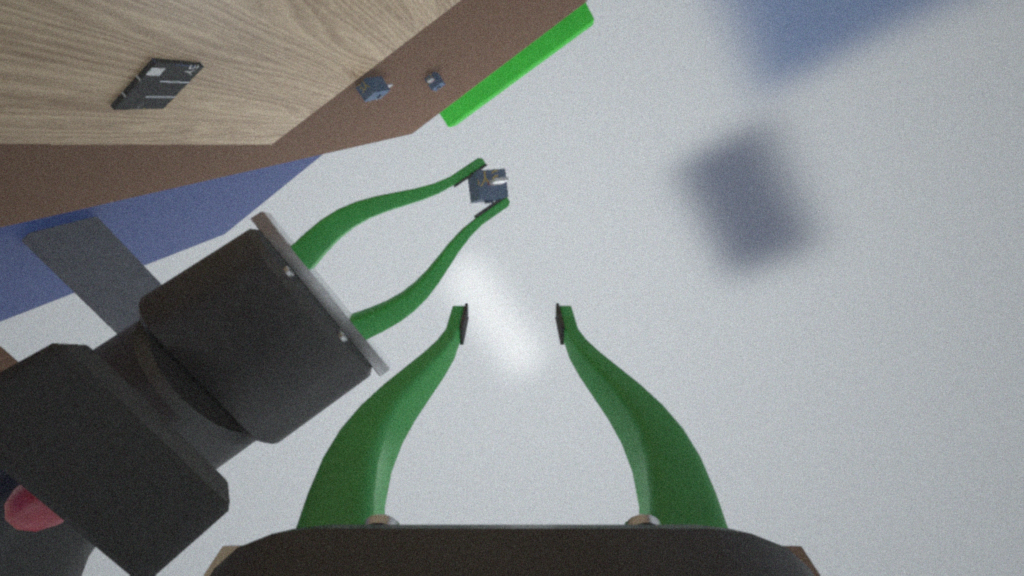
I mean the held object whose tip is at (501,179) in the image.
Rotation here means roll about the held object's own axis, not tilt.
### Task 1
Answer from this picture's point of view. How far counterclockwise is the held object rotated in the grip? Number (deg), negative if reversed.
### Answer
-27.8
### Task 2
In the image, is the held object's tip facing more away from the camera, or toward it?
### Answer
Toward
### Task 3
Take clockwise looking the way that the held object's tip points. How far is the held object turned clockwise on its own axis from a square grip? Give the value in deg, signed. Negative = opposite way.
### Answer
-27.8
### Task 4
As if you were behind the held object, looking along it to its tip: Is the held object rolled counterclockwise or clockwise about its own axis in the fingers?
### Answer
Counterclockwise
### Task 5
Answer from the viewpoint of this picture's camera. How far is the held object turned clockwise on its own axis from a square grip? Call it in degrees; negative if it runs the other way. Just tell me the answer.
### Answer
27.8
